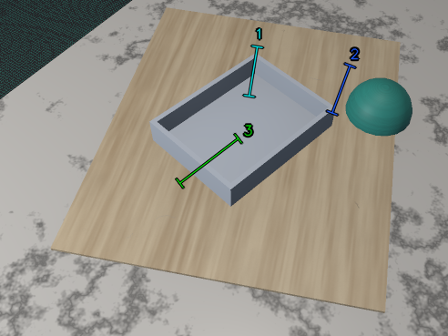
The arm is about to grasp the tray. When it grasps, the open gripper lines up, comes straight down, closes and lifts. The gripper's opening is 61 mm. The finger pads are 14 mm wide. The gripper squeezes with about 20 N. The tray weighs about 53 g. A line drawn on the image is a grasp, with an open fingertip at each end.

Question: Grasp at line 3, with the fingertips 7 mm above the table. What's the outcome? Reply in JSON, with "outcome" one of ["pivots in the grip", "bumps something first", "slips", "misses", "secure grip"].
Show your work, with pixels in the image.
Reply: Open fingertips: (179, 183) and (238, 138)
Way in: clear.
The fingers overlap it by 14 mm from their tips.
Width at the pads: 3 mm
Once gripped, the pads press on it head-on.
Weight: about 53 g
Center of mass: (244, 127), 56 mm horizontally from the middle of where it's gripped
The pads can hold that.
Answer: {"outcome": "secure grip"}
